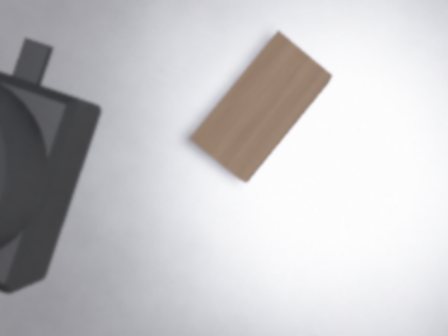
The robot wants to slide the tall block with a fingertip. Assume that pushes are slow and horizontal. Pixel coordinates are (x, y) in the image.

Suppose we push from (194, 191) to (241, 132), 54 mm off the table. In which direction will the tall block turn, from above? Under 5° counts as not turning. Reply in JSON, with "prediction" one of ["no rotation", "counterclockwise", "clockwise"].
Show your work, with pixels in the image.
In the image, it goes mostly up.
The center of mass is at (262, 109).
The push's line passes through the center of mass.
Pushing up, through the center of mass, slides it with almost no turn.
Answer: {"prediction": "no rotation"}
